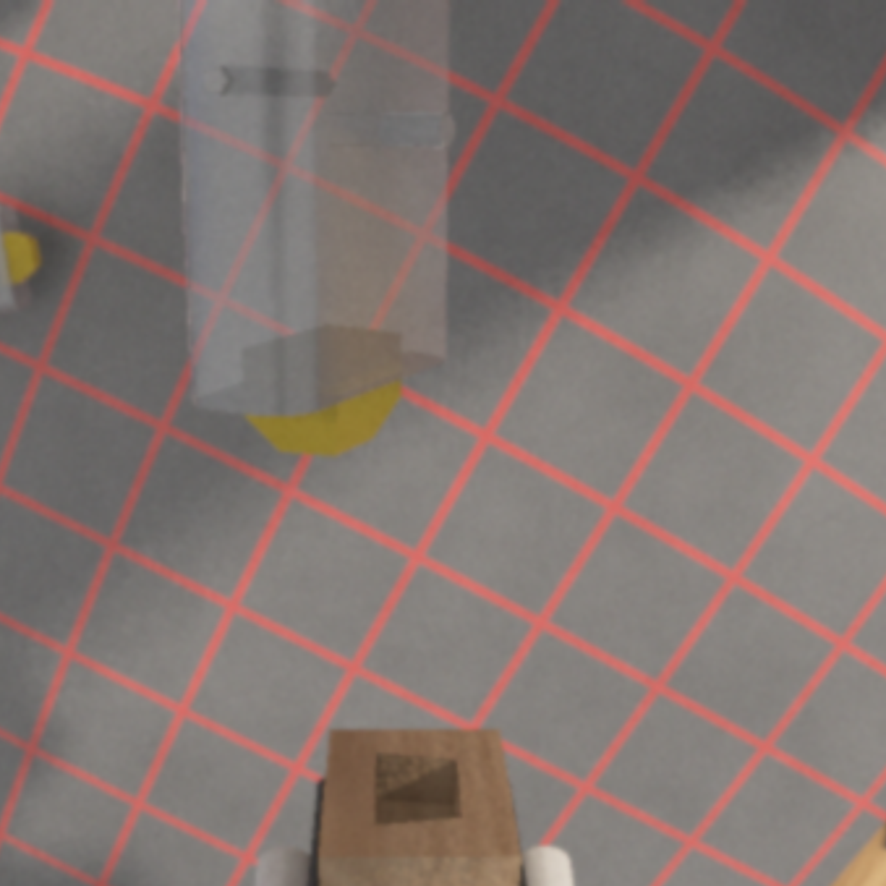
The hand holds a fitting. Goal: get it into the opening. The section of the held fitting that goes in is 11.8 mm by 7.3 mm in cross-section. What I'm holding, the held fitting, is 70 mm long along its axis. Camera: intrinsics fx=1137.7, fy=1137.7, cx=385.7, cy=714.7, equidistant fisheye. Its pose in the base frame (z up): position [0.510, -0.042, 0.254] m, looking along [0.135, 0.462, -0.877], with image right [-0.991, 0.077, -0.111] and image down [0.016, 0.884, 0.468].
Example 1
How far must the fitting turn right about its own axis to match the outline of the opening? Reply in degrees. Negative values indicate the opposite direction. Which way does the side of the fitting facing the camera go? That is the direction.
29.0

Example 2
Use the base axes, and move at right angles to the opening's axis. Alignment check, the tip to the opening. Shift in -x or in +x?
-x

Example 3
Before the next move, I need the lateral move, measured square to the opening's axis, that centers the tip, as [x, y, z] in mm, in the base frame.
[-6.9, 0.5, -2.4]

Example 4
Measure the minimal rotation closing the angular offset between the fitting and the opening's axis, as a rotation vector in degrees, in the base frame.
[0, 0, 0]

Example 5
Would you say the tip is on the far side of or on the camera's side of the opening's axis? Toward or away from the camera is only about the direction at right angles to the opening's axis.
camera's side

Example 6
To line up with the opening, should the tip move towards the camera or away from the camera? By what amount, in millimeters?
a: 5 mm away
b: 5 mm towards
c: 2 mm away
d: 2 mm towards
c

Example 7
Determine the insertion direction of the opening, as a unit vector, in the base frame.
[0.08, 1.00, -0.02]
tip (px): (329, 444)
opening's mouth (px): (417, 787)
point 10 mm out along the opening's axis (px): (418, 689)
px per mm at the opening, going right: 11.1
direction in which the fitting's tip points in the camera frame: [0.00, 0.87, 0.49]
